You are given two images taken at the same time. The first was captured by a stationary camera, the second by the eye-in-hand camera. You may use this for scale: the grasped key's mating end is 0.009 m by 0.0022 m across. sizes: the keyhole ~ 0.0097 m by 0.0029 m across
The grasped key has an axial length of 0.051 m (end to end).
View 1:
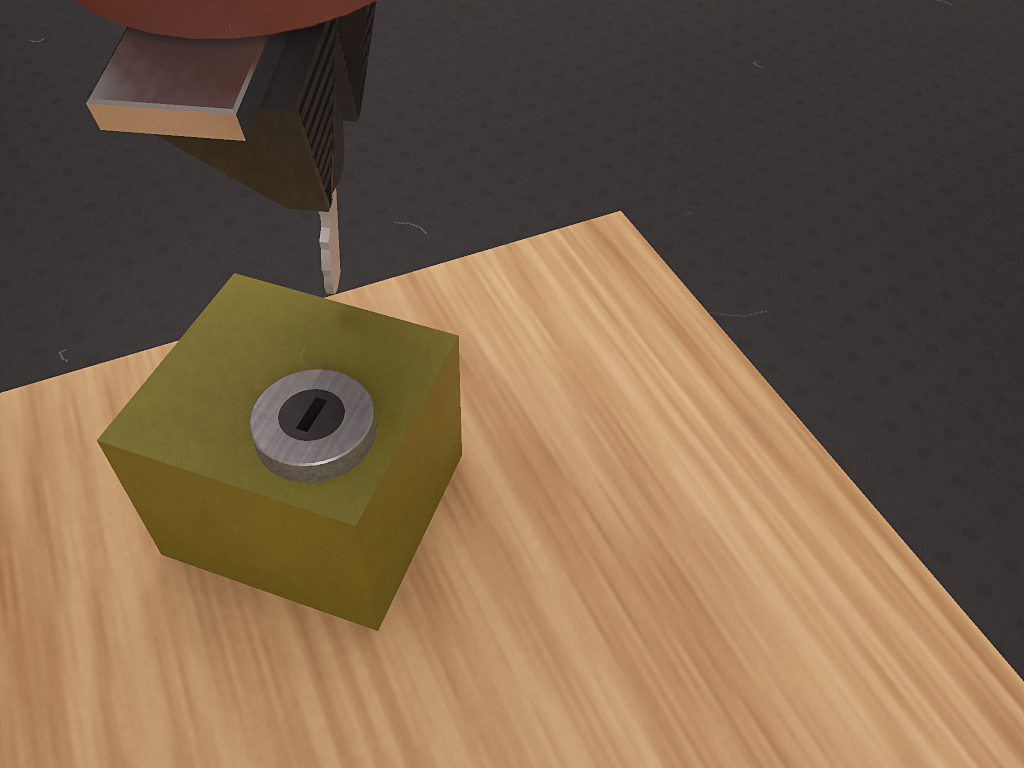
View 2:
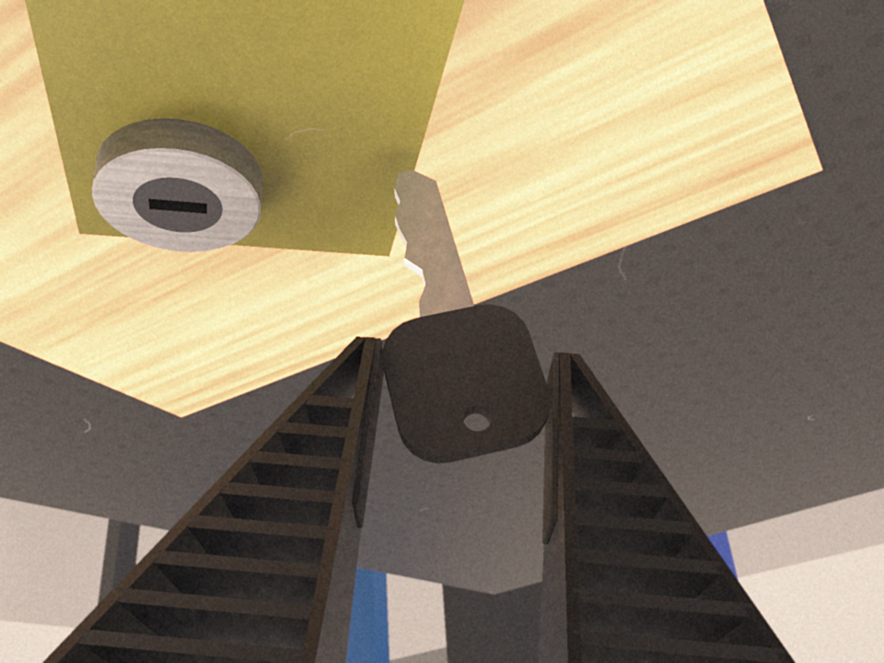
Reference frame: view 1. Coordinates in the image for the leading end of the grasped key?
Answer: (331, 290)
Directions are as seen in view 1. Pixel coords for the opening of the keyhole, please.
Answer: (311, 414)
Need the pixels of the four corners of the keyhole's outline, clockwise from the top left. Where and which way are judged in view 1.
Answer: (315, 397), (327, 400), (307, 432), (295, 428)
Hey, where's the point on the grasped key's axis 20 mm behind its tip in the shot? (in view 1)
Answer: (327, 222)
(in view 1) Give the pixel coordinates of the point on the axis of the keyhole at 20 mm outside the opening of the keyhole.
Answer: (297, 355)
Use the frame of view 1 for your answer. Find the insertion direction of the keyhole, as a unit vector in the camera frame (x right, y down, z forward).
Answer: [-0.03, 0.64, 0.77]
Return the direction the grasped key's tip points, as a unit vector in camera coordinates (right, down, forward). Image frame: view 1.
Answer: [-0.09, 0.76, 0.65]
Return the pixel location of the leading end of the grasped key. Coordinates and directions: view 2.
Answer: (406, 175)
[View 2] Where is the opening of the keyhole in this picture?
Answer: (178, 206)
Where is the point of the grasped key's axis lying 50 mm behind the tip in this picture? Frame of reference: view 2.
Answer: (483, 447)
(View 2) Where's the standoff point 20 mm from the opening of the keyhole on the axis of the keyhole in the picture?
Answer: (167, 303)
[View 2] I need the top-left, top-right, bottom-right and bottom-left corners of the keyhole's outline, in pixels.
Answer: (148, 198), (207, 203), (207, 213), (149, 208)
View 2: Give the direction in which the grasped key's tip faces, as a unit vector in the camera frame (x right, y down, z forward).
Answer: [-0.24, -0.86, 0.45]
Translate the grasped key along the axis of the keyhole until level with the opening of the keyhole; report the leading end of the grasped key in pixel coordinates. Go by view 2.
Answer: (406, 173)
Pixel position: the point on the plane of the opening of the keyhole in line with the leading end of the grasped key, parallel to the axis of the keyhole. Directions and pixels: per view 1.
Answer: (332, 291)
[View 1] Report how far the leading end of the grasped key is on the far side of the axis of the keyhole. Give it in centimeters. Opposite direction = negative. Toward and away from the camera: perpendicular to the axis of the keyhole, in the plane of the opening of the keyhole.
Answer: +3.86
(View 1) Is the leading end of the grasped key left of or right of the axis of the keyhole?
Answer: Right
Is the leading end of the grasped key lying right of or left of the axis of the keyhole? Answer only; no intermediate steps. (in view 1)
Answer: Right
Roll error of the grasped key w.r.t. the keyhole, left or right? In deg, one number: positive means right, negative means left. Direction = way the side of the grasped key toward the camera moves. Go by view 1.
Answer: +11.9
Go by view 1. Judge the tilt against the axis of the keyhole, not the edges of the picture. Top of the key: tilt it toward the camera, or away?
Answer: Toward
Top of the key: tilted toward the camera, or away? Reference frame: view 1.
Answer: Away
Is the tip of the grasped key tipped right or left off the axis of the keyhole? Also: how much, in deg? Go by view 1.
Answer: Left, 5.8 deg
